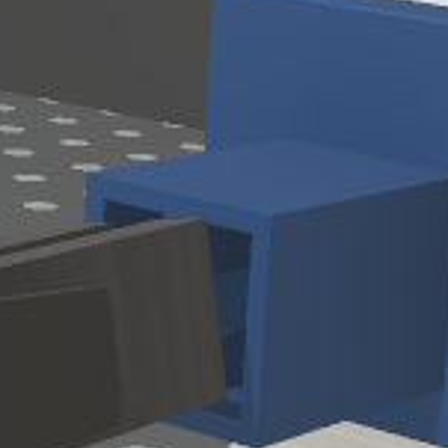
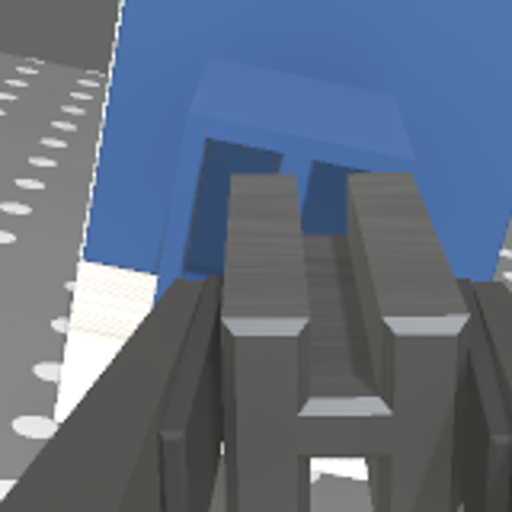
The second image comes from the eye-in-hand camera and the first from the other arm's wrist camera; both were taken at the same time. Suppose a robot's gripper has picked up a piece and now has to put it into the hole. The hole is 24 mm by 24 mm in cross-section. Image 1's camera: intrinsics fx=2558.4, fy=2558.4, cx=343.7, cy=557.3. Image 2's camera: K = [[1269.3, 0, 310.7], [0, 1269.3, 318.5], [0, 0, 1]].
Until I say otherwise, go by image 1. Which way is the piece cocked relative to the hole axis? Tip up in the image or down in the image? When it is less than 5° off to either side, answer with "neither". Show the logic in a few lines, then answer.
Tip at (151, 308)
10 mm back along its center line: (100, 323)
If it were straight, that would be at (98, 321)
The difference has a component of 2.0 px down in the image
At about 8.37 px/mm, that's 2.0 / 8.37 = 0.2 mm
Its tail end leans asin(0.2 / 10) = 1° that way, so its tip points up in the image
Answer: neither
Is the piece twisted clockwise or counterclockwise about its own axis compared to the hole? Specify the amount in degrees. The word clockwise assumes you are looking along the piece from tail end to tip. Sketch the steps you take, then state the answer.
Across its tip, its midline runs from (141, 229) to (162, 386)
Matched to the hole, that would run from (155, 230) to (148, 384)
So it's rolled about 12° counterclockwise
Answer: Counterclockwise, 12°
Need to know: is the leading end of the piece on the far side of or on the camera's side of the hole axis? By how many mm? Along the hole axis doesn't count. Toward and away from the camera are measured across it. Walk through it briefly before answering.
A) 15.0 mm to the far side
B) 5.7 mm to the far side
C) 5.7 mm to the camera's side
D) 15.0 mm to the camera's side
Image 1: tip at (151, 308), hole at (170, 310)
Image 2: tip at (320, 255), hole at (278, 244)
Let g be the gap along the axis, d the offset away from image 1's camera, and s the offset downward in image 1
s ≈ -0.7 mm
In image 1 it looks 2.2 mm out along the axis: 0.66 g + 0.75 d = 2.2
In image 2 it looks 5.4 mm across the axis (right is positive): -0.97 d + 0.23 s = 5.4
Solving: g = 9.8 mm, d = -5.7 mm
Answer: C
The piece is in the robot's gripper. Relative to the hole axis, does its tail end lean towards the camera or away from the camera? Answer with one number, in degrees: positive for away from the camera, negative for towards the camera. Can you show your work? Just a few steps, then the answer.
Tip at (151, 308)
10 mm back along its center line: (100, 323)
If it were straight, that would be at (98, 321)
The difference has a component of 1.8 px towards the camera
At about 6.13 px/mm, that's 1.8 / 6.13 = 0.3 mm
Its tail end leans asin(0.3 / 10) = 2° that way, so its tip points away from the camera
Answer: -2
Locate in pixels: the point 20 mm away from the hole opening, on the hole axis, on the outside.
(65, 335)
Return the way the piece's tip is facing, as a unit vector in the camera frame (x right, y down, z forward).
[0.56, -0.25, 0.79]
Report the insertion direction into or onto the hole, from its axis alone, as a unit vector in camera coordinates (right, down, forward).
[0.59, -0.23, 0.78]
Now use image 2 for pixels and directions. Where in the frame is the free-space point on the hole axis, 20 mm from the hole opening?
(275, 296)
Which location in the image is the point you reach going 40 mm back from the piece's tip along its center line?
(339, 393)
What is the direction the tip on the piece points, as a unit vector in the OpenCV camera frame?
[-0.04, -0.38, 0.92]
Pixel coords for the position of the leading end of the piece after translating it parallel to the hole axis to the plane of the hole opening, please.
(319, 232)
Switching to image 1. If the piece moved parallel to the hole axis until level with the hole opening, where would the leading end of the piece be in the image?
(202, 296)
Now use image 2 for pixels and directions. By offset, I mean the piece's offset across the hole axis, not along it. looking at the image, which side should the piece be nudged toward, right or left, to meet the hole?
left
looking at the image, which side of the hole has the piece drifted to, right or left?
right
